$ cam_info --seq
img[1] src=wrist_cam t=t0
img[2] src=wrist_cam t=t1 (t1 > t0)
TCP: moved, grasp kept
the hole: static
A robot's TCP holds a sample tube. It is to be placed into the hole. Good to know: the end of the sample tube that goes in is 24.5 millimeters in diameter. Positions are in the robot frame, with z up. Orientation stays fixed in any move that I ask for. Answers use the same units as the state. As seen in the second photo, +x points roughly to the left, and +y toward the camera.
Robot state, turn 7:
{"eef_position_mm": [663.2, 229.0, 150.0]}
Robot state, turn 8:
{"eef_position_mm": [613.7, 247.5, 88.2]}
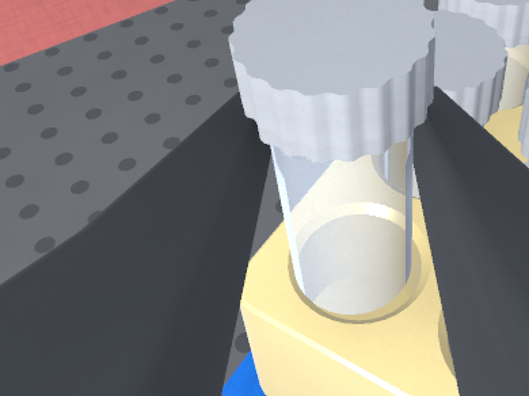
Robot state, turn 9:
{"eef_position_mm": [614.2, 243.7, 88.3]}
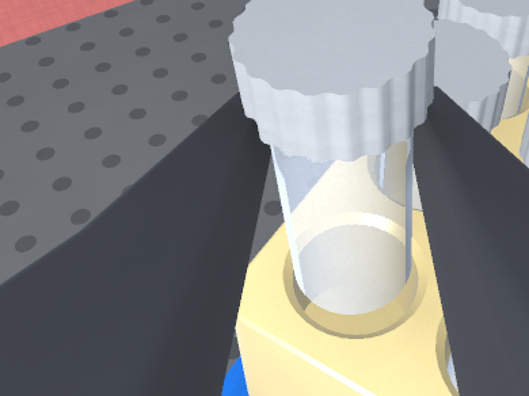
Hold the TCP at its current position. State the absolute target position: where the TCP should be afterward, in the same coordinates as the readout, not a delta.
[614.2, 243.7, 88.3]
